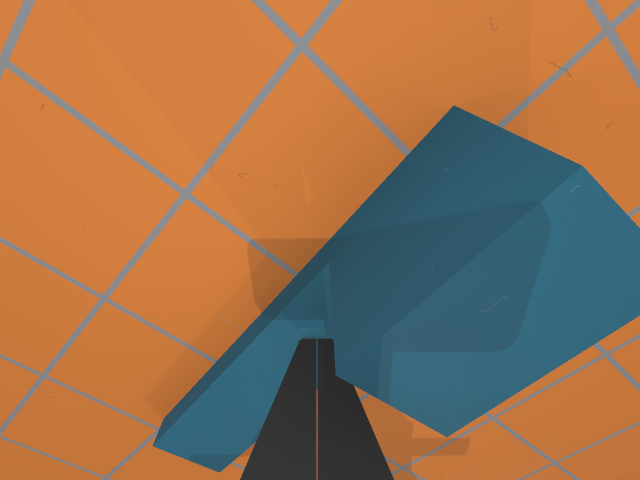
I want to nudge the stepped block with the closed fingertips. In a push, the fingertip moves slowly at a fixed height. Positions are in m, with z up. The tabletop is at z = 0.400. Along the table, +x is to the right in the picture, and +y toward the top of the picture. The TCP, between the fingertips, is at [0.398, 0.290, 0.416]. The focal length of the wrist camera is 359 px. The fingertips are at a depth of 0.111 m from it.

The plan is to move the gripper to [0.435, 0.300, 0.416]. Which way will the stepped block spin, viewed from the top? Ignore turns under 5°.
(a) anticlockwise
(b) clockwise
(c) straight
a
